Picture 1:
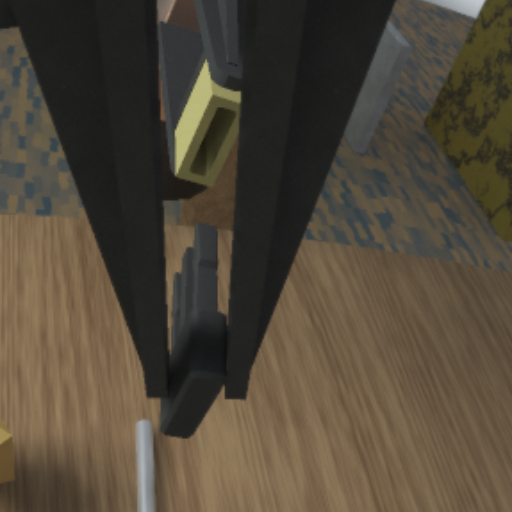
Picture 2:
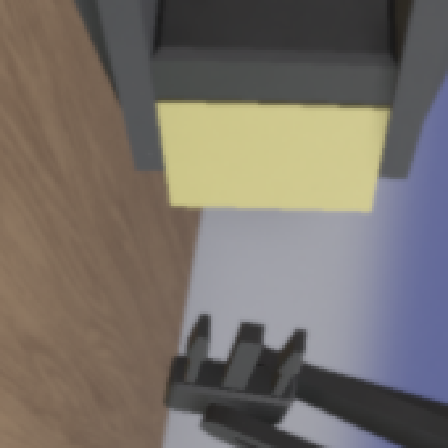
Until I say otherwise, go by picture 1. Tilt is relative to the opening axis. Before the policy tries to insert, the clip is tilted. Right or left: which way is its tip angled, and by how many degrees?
Right, 3 degrees
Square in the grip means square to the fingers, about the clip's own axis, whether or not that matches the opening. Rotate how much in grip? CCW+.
+16°
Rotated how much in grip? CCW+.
-16°
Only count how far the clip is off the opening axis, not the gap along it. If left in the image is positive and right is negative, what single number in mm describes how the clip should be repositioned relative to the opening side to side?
-6.3 mm
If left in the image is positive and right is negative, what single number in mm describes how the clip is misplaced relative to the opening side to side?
+6.3 mm
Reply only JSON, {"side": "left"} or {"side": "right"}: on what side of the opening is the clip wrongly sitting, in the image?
{"side": "left"}
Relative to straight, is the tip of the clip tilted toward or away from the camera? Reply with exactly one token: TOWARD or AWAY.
TOWARD
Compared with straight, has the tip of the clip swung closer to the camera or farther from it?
closer
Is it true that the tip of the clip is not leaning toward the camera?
No
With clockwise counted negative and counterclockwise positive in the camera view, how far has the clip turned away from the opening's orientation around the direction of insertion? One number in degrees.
+4°
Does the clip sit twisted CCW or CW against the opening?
It sits twisted 4° CCW.
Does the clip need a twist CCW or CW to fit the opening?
It needs a 4° twist CW.
